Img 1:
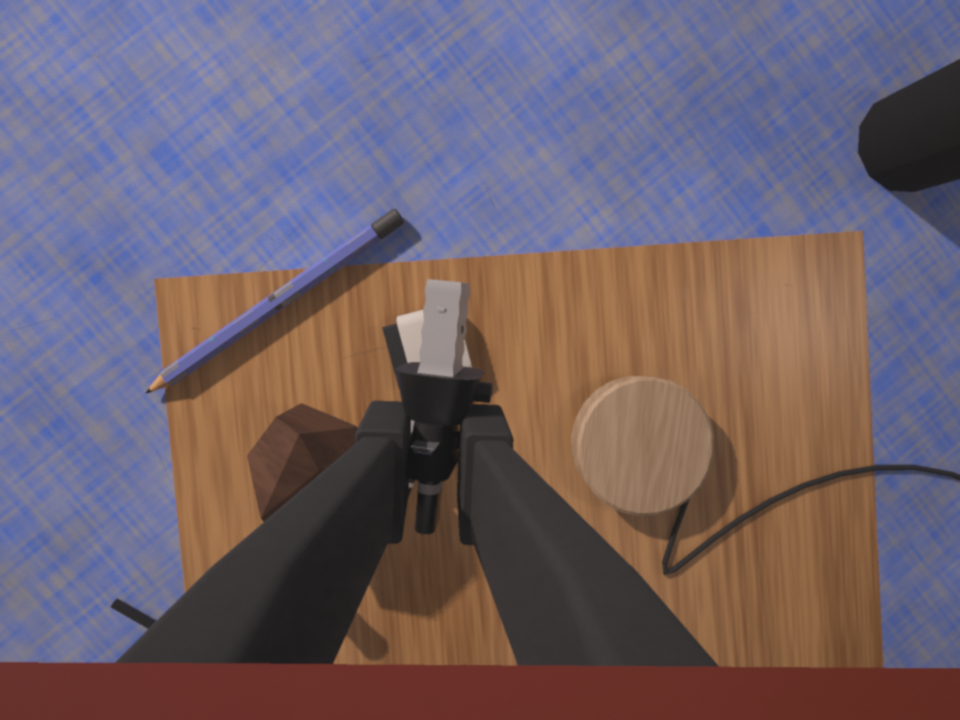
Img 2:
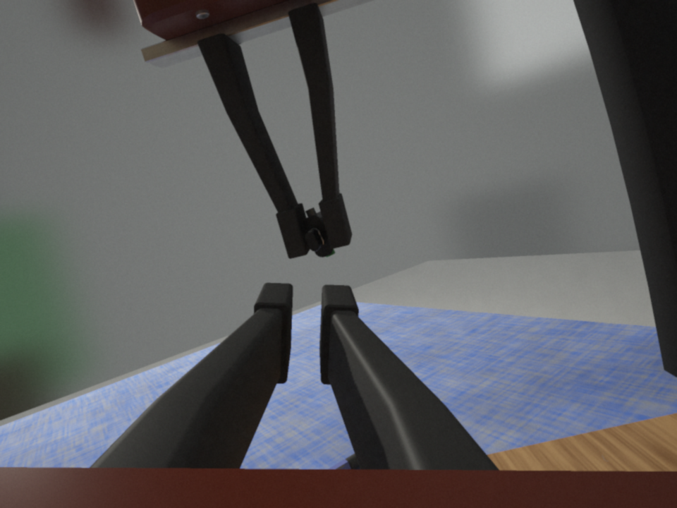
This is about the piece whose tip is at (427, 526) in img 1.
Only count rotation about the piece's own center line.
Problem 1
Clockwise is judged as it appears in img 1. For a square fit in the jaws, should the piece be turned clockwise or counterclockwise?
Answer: Counterclockwise
